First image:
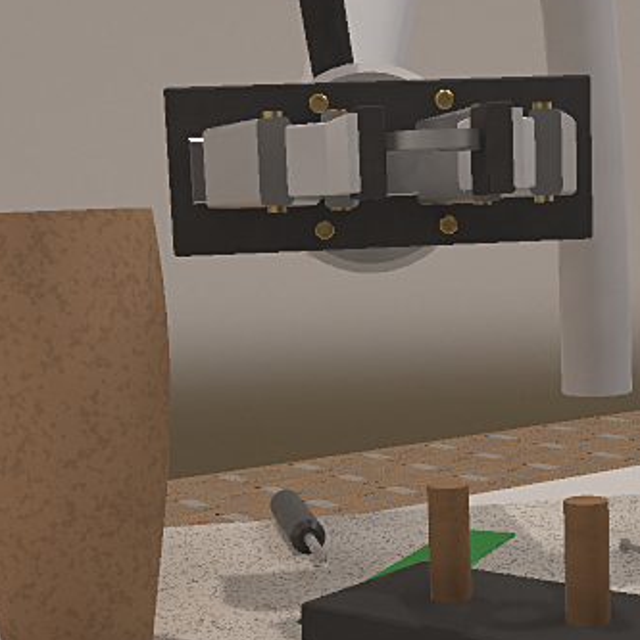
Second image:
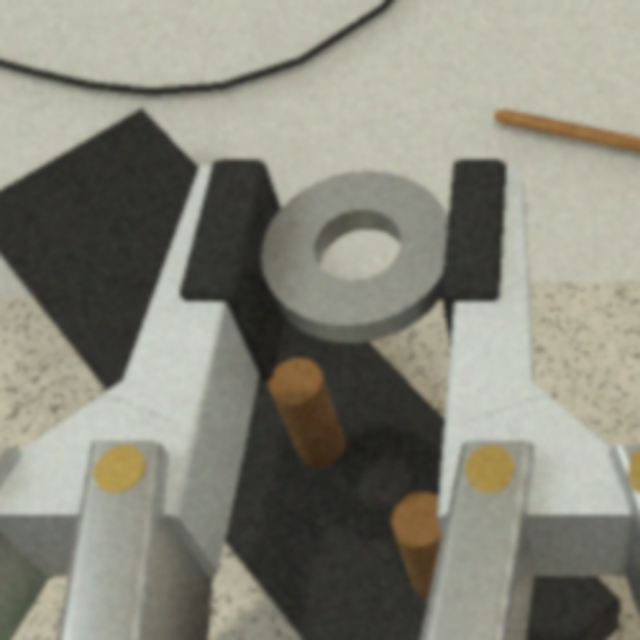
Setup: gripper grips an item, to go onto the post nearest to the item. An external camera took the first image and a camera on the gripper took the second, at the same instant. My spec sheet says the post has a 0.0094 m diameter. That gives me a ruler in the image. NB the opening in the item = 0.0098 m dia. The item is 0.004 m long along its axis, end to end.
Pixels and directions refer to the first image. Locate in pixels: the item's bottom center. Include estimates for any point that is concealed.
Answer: x=430, y=151
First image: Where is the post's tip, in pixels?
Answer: x=447, y=484
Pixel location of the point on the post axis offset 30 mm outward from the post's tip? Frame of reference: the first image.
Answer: x=443, y=352
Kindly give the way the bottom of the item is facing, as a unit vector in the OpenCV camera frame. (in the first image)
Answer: [0.04, 0.99, 0.16]
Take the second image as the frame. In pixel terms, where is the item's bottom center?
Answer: x=362, y=263
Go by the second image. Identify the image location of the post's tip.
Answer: x=420, y=519
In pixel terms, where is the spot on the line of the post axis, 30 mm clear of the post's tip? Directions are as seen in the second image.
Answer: x=397, y=438
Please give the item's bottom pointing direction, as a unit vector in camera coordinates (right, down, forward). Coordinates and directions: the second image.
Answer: [0.00, 0.62, 0.79]
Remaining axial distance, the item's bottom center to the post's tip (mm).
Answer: 73.8 mm
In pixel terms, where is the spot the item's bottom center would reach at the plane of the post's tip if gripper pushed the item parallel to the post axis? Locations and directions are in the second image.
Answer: x=429, y=514
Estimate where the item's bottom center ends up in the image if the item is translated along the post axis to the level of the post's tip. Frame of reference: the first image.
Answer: x=441, y=485
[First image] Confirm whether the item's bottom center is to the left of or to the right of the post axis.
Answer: left
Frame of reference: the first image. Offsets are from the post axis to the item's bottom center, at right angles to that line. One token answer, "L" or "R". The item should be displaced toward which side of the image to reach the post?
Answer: R
